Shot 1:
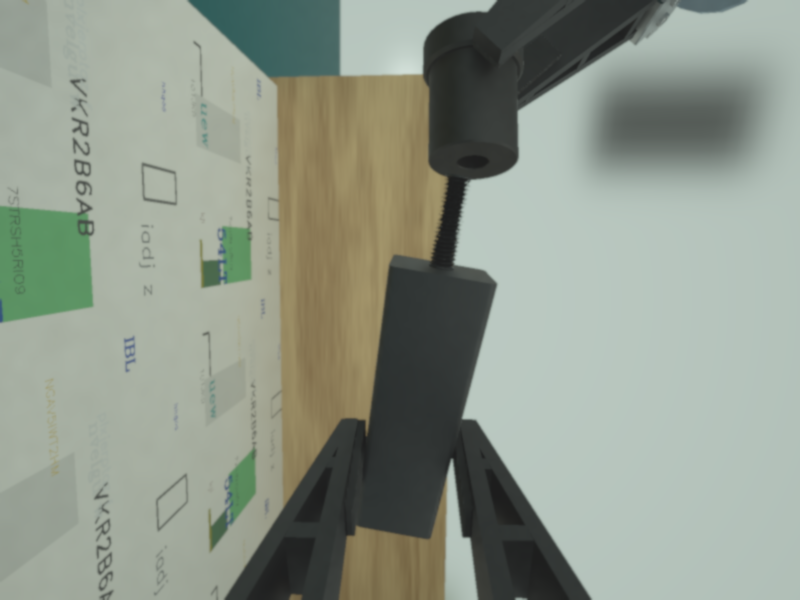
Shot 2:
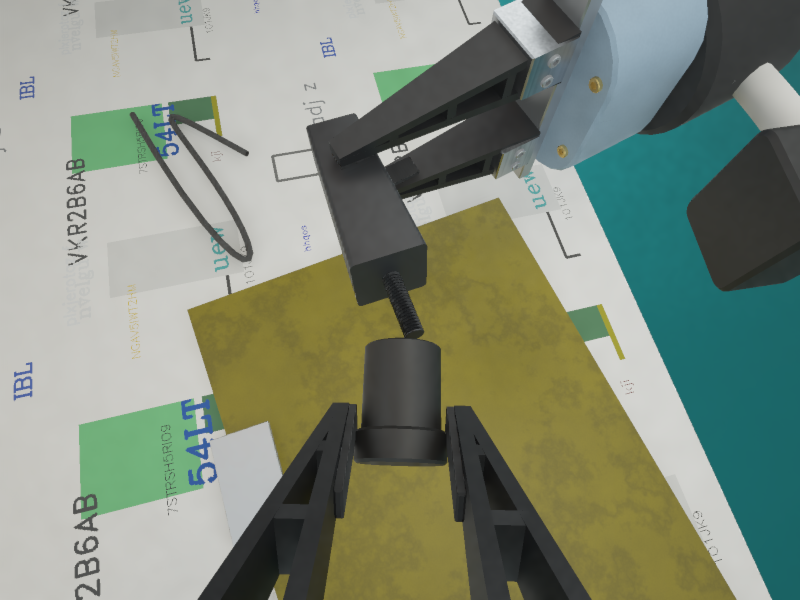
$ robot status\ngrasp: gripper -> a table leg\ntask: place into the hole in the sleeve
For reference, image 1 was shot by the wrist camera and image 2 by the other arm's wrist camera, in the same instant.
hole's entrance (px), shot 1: (472, 162)
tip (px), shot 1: (458, 175)
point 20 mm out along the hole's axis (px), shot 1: (473, 248)
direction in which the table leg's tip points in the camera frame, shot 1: [0.17, -0.97, -0.20]
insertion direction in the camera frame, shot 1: [0.02, -0.99, 0.17]
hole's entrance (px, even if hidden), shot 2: (402, 348)
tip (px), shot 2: (414, 335)
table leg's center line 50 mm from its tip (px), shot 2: (361, 204)
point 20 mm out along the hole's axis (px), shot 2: (404, 278)
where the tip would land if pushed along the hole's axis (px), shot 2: (414, 351)
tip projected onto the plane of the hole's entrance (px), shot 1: (458, 156)
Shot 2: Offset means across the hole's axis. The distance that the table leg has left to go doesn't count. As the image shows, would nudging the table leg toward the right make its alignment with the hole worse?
Yes
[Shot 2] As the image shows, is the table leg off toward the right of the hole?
Yes
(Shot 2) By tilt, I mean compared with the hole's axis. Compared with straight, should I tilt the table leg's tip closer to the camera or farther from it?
Farther from the camera.
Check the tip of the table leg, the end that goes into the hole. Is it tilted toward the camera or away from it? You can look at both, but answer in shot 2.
Toward the camera
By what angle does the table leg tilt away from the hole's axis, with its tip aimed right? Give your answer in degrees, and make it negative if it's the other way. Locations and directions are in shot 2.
+21
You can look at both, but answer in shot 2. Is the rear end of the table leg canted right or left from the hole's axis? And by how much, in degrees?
left, 21°
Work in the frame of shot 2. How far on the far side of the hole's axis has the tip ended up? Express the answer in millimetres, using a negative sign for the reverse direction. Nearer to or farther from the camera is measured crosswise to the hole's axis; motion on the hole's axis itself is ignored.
+3.5
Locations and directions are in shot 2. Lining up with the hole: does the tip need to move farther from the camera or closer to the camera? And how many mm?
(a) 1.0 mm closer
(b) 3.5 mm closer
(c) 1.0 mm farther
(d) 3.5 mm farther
b
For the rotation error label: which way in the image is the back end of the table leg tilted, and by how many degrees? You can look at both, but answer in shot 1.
Left, 11°
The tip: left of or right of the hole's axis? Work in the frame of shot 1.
left
